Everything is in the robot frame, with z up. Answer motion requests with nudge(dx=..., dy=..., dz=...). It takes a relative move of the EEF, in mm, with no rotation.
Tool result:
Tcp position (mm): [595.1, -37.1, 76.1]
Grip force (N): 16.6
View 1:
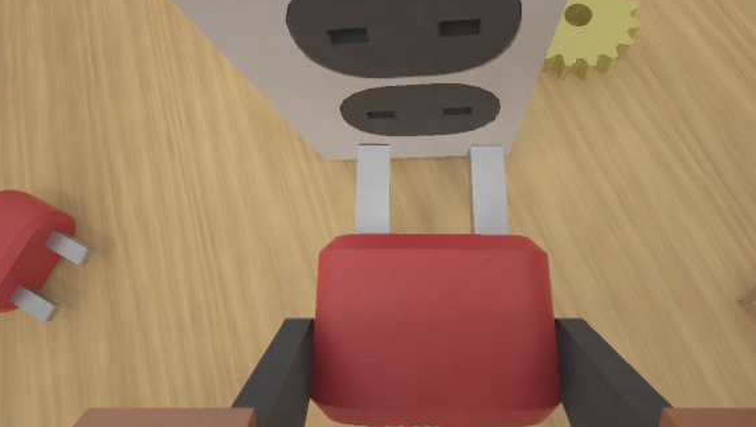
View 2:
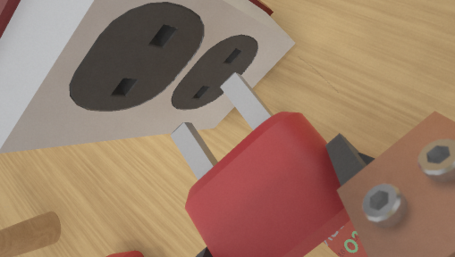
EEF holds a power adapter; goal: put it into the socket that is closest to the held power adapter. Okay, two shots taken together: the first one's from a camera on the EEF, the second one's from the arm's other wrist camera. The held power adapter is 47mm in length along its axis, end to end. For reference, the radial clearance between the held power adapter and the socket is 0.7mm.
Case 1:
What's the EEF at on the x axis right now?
595.1 mm
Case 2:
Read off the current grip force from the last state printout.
16.6 N
